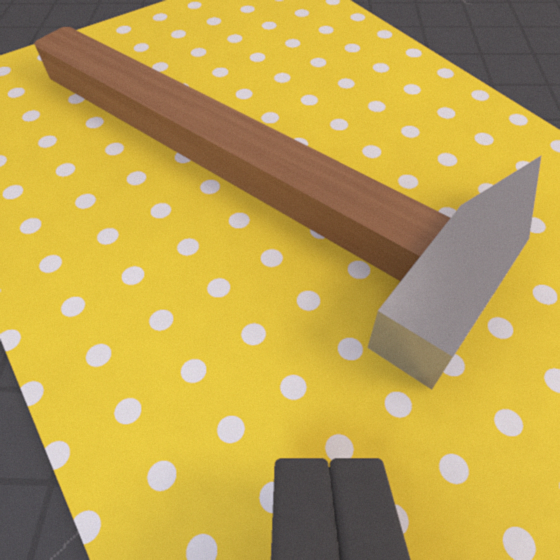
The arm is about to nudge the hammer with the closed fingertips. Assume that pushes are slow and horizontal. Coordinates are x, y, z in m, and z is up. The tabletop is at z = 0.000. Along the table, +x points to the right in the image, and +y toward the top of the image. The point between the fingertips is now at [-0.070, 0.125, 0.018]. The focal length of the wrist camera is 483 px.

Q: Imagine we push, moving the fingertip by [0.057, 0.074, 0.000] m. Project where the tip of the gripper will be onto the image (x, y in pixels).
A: [478, 257]

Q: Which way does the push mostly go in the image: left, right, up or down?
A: up

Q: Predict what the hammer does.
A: It slides, and turns counterclockwise by about 30° (seen from above).
